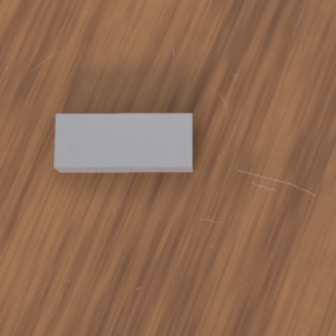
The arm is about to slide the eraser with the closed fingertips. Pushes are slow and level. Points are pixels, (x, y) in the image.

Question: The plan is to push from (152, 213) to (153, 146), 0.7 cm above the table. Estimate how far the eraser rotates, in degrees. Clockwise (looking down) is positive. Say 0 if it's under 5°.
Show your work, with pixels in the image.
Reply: In the image, it goes mostly up.
The center of mass is at (125, 143).
The push's line passes right of the center of mass.
Pushing up, right of the center of mass, turns it counterclockwise.
Answer: -27
